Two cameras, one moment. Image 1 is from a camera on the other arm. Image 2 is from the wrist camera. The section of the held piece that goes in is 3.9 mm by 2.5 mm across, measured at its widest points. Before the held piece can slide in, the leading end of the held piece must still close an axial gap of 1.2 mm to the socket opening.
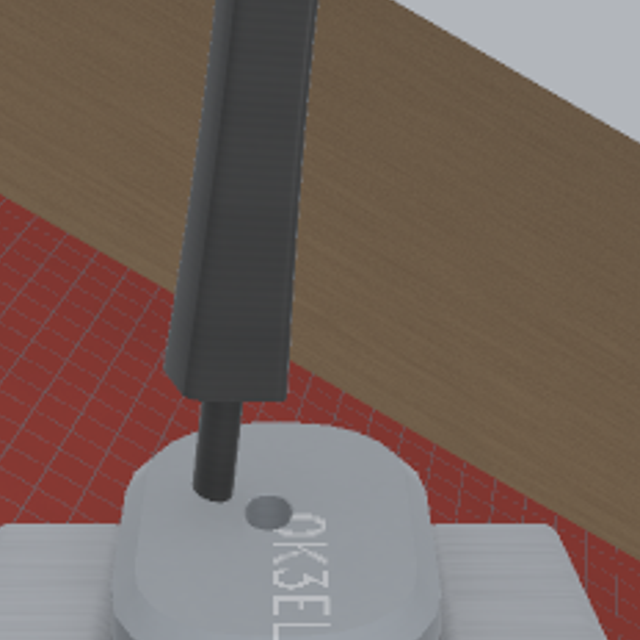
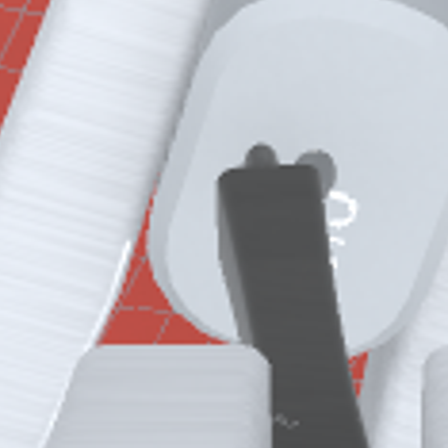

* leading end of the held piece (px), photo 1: (212, 491)
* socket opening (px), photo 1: (268, 511)
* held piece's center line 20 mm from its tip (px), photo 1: (246, 180)
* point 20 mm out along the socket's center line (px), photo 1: (267, 213)
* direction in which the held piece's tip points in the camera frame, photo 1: [-0.11, 0.97, 0.22]
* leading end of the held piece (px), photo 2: (260, 169)
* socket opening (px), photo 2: (311, 179)
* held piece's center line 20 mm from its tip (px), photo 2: (287, 312)
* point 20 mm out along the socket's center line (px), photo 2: (293, 353)
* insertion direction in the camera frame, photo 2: [0.04, -0.42, 0.91]
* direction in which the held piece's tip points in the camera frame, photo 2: [-0.11, -0.32, 0.94]
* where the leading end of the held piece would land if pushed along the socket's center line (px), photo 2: (262, 160)
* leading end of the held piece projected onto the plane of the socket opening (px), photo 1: (212, 508)
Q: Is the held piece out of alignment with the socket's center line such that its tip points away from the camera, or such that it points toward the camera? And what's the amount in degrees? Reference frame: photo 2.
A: 7.0 deg away
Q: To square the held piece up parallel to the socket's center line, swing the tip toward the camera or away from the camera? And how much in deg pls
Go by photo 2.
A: 7.0 deg toward
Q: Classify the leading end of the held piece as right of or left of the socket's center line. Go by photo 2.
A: left
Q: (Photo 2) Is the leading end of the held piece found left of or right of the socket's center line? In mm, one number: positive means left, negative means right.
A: 3
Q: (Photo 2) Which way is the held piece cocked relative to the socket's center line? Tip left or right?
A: left
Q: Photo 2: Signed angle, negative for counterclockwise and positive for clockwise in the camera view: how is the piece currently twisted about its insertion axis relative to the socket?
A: -16.8°
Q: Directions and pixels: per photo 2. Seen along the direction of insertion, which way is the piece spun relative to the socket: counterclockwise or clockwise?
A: It's spun counterclockwise.
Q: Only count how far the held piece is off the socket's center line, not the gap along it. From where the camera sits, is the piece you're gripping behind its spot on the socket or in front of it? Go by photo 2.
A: In front
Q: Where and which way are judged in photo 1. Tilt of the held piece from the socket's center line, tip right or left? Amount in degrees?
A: 6.6 deg left
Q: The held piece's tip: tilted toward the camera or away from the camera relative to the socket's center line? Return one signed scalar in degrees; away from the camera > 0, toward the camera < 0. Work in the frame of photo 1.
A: -8.2
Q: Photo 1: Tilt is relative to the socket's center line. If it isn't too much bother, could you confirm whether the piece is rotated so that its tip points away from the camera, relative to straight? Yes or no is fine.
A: No
